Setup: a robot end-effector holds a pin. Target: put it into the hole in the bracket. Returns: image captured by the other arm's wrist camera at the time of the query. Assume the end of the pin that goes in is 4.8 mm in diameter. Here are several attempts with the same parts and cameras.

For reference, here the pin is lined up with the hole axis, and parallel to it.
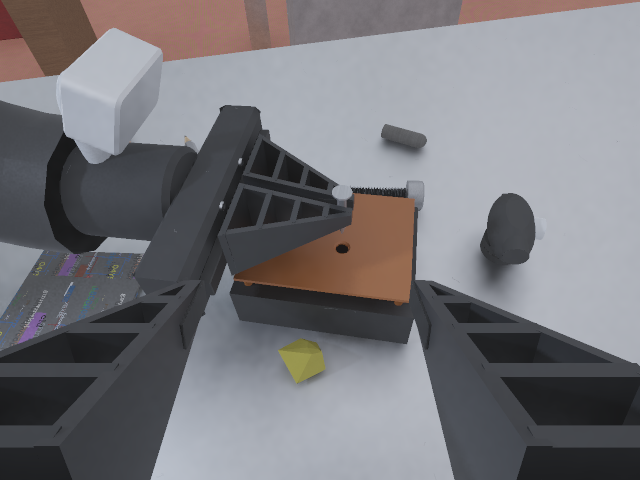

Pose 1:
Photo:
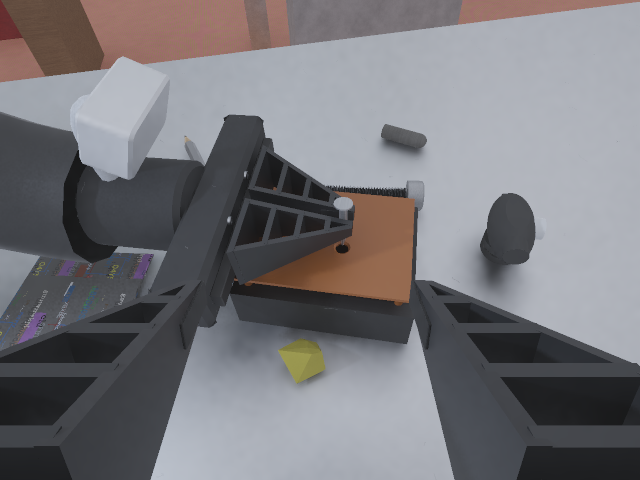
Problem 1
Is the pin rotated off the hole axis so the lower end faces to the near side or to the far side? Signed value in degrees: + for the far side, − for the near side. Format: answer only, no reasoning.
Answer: -4.6
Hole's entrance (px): (342, 247)
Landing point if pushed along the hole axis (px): (342, 245)

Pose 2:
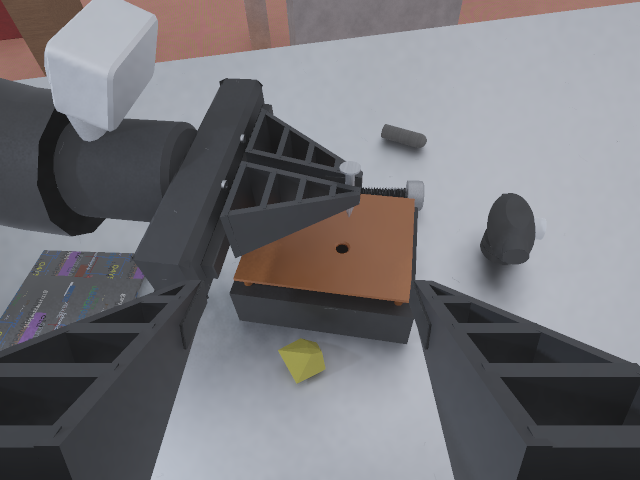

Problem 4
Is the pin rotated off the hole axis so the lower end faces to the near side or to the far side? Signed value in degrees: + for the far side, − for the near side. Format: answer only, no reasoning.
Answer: -5.2
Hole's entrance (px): (342, 247)
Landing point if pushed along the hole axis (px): (348, 248)

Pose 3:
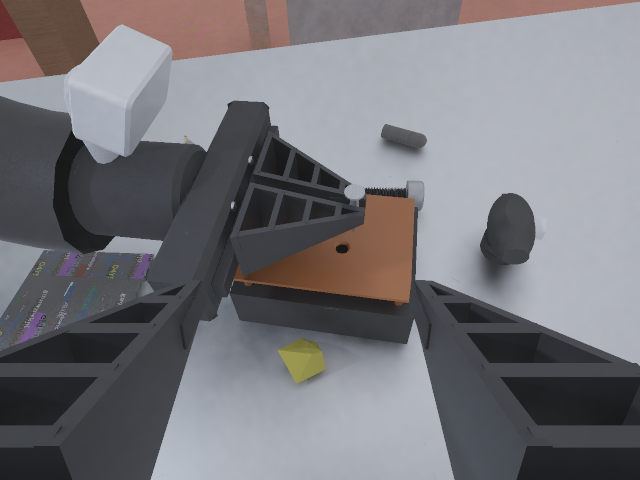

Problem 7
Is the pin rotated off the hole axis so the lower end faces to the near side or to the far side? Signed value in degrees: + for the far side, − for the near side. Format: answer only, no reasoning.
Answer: 2.3
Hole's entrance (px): (342, 247)
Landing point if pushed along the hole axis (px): (353, 248)
